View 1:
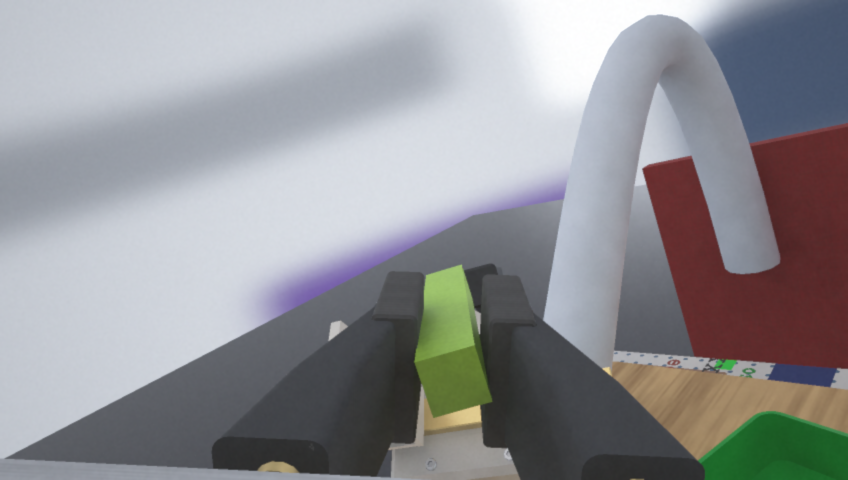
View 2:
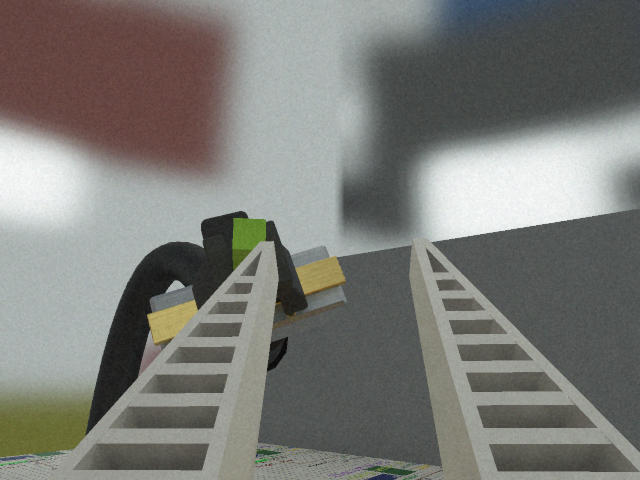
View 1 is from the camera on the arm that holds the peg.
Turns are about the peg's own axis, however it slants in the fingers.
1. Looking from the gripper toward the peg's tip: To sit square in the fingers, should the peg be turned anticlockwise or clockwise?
clockwise
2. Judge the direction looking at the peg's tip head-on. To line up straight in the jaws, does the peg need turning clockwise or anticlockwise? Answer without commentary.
anticlockwise
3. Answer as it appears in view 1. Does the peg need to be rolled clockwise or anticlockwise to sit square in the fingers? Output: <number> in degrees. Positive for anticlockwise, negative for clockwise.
-19
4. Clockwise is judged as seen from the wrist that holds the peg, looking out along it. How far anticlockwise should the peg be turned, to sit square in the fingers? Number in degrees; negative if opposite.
-19
